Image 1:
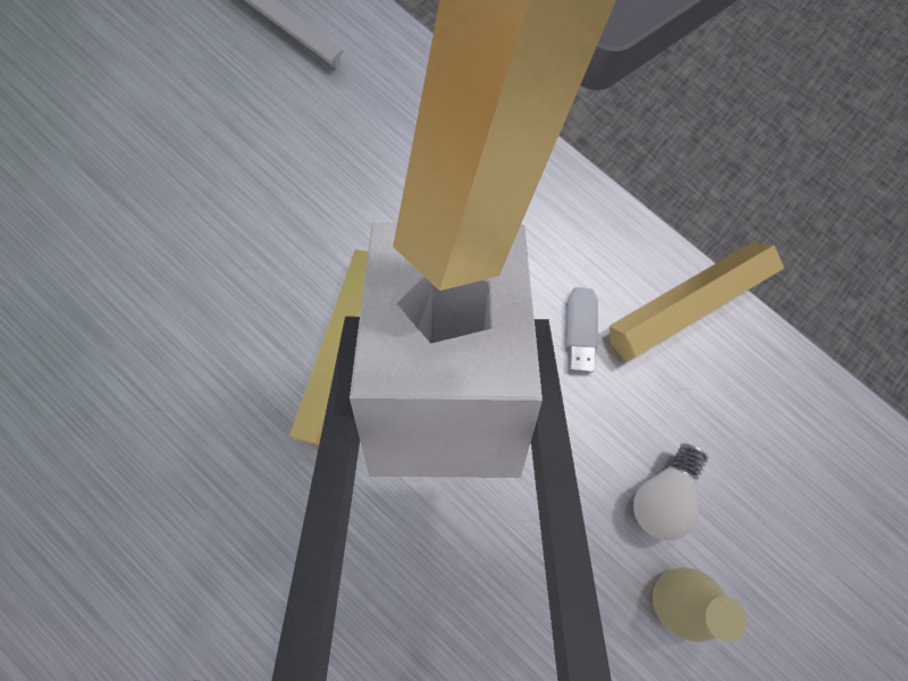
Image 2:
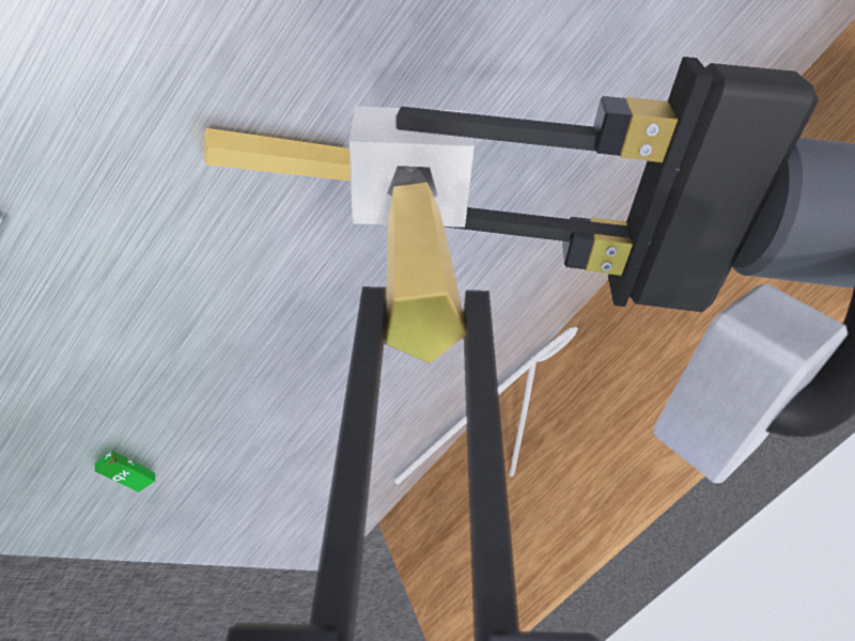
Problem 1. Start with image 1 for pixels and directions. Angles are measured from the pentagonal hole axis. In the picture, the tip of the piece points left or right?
left
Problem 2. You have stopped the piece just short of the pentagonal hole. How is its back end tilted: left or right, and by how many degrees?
Right, 12°
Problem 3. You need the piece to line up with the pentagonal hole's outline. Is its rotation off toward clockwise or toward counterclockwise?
It's off toward counterclockwise.
